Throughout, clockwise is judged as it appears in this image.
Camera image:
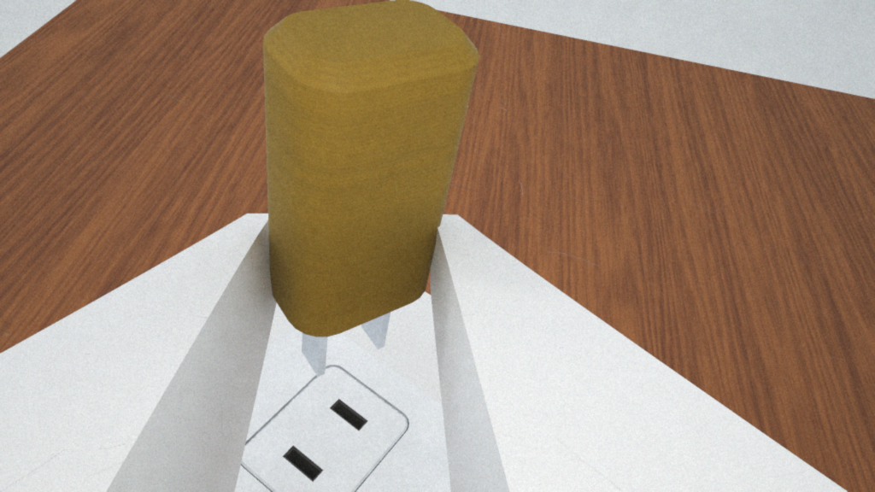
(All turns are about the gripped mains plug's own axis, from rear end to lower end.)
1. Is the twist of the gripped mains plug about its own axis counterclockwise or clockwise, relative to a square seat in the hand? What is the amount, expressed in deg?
31.7° counterclockwise
